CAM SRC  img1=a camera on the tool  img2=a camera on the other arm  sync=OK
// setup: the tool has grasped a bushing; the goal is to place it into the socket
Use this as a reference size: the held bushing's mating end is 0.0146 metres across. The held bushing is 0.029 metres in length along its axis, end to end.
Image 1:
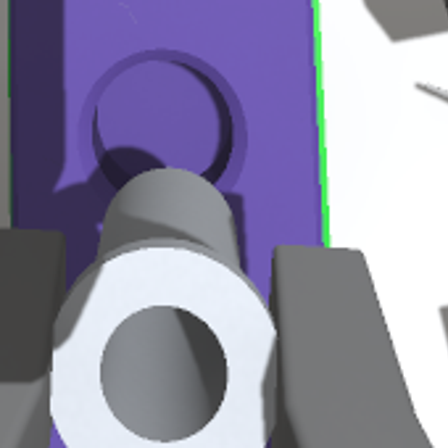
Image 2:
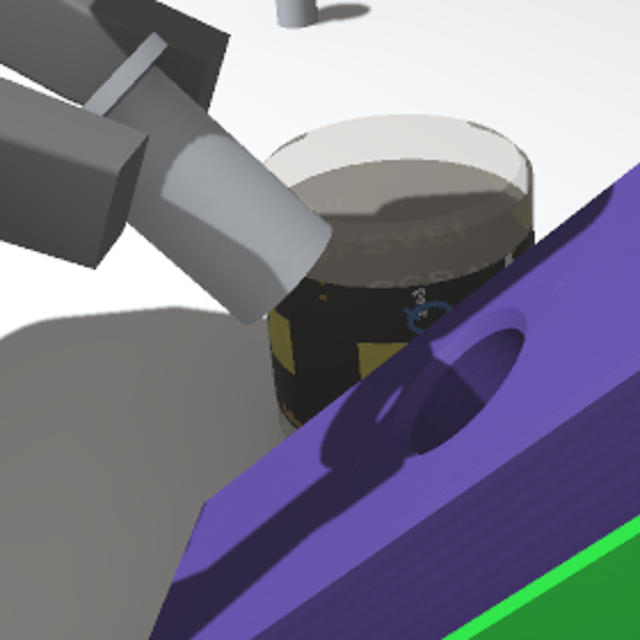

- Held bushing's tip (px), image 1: (169, 238)
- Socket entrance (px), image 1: (162, 137)
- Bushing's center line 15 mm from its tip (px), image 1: (166, 299)
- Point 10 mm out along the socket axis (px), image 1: (160, 161)
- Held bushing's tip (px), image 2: (286, 274)
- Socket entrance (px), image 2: (456, 380)
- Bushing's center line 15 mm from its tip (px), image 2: (187, 185)
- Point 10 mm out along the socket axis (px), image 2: (395, 325)
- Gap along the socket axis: 2.3 cm
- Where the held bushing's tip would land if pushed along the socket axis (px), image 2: (431, 404)
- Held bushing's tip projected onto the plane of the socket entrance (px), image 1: (171, 169)
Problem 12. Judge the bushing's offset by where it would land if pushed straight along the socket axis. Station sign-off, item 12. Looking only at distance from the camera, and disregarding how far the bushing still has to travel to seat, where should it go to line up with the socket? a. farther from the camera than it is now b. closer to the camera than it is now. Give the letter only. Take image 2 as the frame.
b
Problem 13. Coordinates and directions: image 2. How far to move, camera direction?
1 mm toward the camera.
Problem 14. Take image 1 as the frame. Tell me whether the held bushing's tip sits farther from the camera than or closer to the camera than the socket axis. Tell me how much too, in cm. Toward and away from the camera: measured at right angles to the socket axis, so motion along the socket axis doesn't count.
0.4 cm farther
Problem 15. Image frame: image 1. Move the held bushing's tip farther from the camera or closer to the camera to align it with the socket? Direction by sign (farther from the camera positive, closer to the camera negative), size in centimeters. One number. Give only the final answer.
-0.4
